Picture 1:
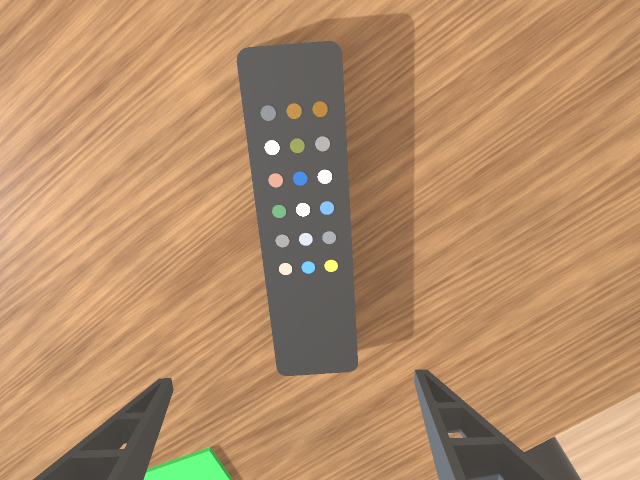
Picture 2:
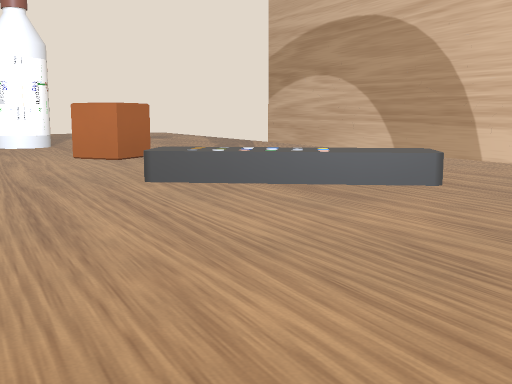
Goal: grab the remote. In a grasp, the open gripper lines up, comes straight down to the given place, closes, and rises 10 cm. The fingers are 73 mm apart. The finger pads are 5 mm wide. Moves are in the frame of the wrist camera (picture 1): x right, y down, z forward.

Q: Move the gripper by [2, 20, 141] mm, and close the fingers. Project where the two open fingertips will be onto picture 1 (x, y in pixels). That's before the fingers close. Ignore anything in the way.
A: [249, 346] and [371, 342]

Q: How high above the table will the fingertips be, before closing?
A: 6 mm

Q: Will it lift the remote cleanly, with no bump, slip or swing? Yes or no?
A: Yes
